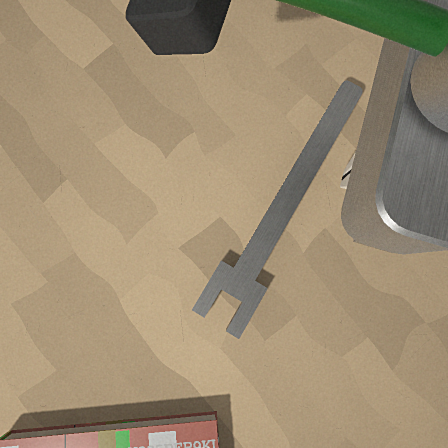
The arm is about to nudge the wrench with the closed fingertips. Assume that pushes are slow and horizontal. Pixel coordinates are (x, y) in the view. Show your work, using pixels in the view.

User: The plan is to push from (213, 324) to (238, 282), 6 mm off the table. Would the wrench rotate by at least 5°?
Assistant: Center of mass: (281, 210)
Looking along the push, its line passes 1 mm left of the center of mass.
That leaves almost no lever to turn it.
Answer: No
